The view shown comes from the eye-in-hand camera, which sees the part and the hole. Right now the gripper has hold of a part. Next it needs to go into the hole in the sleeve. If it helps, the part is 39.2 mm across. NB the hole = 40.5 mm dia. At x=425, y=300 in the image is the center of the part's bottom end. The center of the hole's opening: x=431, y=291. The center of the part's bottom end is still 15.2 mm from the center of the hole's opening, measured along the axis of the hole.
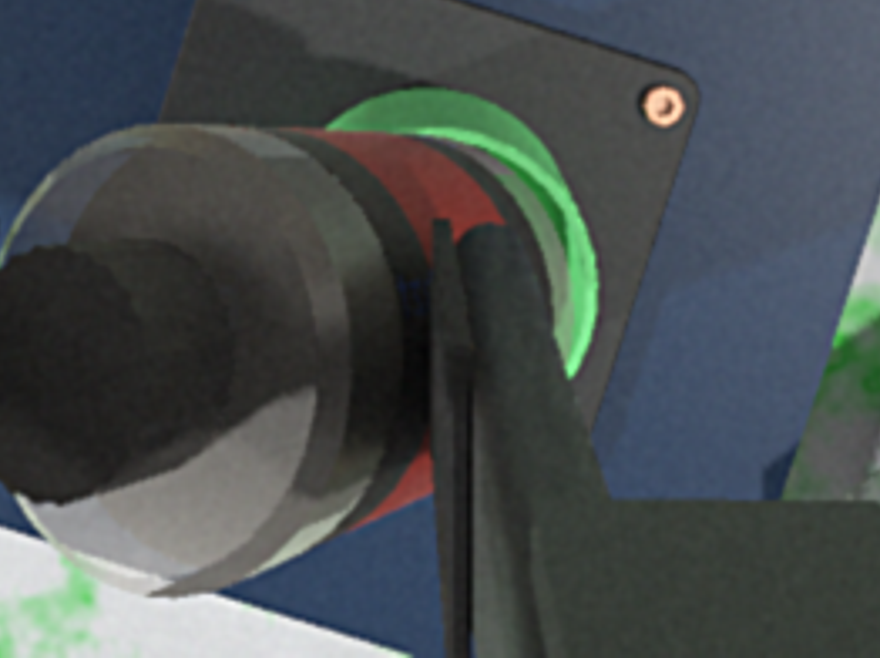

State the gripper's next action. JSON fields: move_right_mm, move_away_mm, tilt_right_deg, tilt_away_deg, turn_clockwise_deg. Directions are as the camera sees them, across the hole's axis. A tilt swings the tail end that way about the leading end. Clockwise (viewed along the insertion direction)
{"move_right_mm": 0.9, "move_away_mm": 4.3, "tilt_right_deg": 26, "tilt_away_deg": 17, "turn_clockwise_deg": 0}
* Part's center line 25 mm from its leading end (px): x=323, y=319
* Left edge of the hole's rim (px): x=278, y=304
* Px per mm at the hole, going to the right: 7.7
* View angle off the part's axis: 26°
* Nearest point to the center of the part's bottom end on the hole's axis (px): x=435, y=335
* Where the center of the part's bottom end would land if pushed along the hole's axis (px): x=422, y=259
